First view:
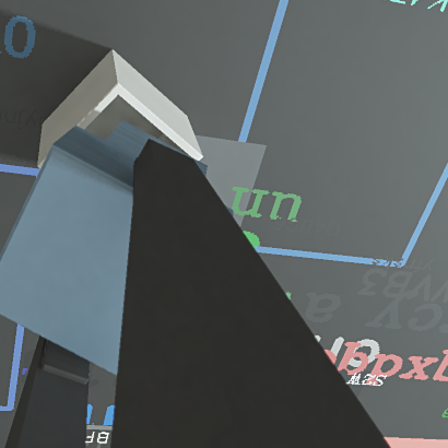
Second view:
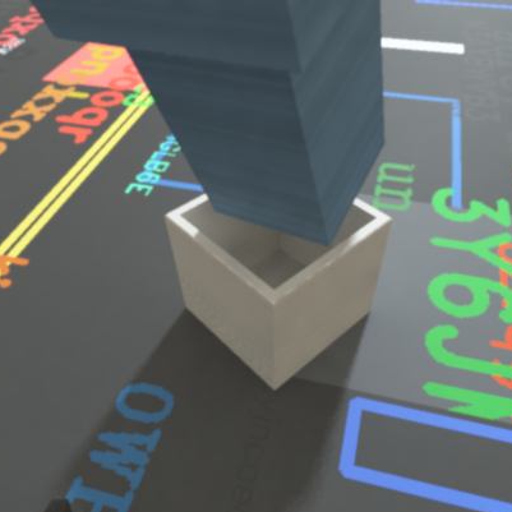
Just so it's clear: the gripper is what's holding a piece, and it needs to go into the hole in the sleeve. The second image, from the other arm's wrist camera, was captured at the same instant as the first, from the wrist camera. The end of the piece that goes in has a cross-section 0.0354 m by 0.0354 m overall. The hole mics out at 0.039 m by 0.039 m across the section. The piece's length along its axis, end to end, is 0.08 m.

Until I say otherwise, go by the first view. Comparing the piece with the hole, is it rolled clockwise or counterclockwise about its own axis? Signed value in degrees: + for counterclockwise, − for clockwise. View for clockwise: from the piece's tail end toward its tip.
17
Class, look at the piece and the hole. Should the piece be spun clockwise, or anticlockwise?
clockwise
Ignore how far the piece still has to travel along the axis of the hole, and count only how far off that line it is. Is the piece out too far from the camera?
Yes
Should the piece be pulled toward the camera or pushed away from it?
pulled
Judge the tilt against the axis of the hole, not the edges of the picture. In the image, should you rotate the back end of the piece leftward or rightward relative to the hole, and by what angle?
Rightward, 12°
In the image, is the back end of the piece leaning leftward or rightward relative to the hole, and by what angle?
Leftward, 12°
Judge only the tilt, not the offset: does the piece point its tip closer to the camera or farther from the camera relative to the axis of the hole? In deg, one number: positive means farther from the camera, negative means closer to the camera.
14
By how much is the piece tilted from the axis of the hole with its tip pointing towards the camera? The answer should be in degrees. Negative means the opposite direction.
-14
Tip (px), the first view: (143, 182)
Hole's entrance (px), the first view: (121, 162)
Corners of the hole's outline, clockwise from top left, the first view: (118, 94), (192, 157), (123, 222), (48, 166)
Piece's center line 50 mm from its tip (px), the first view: (119, 231)
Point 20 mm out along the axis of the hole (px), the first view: (124, 188)
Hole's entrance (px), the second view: (277, 216)
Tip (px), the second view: (298, 178)
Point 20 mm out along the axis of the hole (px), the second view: (277, 151)
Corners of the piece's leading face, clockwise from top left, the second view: (273, 121), (384, 143), (329, 247), (215, 211)
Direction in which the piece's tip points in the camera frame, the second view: [0.24, 0.45, 0.86]
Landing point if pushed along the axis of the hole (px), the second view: (298, 199)
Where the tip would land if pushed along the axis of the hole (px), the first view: (142, 173)
